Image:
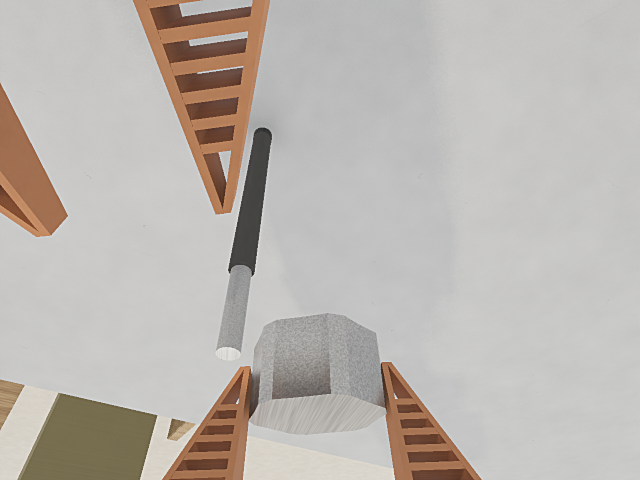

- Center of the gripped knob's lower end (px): x=315, y=342
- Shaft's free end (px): x=228, y=354
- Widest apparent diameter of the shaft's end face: 25 px
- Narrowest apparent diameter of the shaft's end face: 13 px
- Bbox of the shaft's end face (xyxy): [215, 347, 240, 360]
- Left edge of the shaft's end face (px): x=215, y=353
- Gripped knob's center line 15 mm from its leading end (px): x=316, y=397
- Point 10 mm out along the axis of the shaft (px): x=223, y=385
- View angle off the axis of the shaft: 60°
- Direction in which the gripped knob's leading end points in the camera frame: [-0.03, -0.77, 0.64]
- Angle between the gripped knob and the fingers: 13°
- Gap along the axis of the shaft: 2.7 mm
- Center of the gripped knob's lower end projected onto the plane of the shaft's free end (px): x=315, y=334
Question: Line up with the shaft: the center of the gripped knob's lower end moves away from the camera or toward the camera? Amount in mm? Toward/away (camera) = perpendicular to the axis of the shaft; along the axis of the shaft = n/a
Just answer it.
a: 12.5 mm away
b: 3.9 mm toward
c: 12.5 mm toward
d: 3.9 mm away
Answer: a
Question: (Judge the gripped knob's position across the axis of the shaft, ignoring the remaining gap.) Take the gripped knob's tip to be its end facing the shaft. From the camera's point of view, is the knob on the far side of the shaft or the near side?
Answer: The near side
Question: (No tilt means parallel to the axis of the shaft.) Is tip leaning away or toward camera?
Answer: toward
